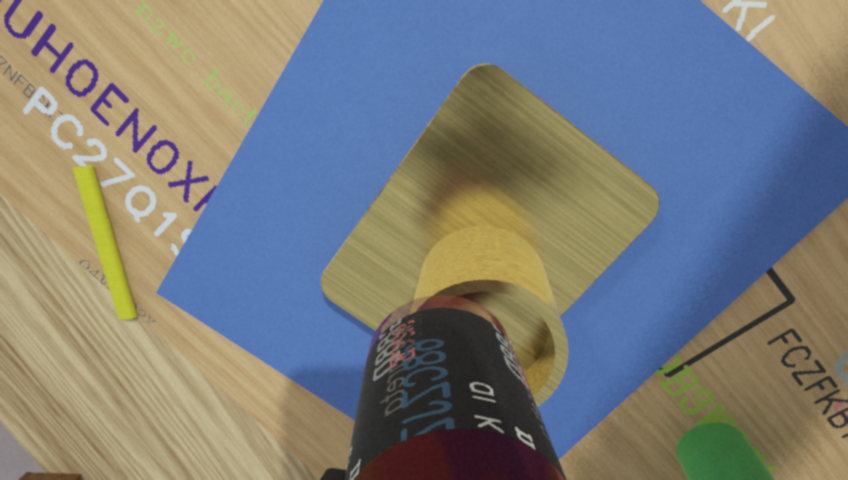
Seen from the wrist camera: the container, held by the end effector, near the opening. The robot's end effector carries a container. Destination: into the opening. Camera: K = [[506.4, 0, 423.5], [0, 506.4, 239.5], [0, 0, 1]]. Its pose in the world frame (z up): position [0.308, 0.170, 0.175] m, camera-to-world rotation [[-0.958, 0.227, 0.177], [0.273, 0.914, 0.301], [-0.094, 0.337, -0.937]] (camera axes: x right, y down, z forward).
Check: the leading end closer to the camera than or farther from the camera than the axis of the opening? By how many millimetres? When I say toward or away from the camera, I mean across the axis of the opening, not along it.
Closer, 6.4 mm
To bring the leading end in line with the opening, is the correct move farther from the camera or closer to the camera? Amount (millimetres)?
Farther, 6.4 mm
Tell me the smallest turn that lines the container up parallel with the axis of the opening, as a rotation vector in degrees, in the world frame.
[-2, 7, 0]
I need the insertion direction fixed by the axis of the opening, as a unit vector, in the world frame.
[0.00, 0.00, -1.00]
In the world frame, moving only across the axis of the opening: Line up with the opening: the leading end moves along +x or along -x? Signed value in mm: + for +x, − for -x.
-8.5
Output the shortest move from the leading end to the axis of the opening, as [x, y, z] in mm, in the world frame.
[-8.5, 9.1, 0.0]
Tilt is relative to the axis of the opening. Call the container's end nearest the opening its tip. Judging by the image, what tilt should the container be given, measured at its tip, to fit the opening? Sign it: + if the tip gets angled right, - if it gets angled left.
6°
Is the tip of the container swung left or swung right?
It's swung left.
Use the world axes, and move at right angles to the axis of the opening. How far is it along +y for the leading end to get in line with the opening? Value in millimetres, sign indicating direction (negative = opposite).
9.1
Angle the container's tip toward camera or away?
toward
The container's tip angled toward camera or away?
away
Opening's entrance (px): (484, 354)
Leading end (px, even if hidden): (439, 359)
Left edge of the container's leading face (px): (376, 358)
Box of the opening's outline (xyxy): [415, 291, 555, 411]
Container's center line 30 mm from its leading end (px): (448, 444)
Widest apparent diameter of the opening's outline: 139 px
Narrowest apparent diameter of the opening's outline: 119 px
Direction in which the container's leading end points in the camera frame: [-0.02, -0.26, 0.96]
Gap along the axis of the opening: 13.1 mm
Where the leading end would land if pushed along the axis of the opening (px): (443, 330)
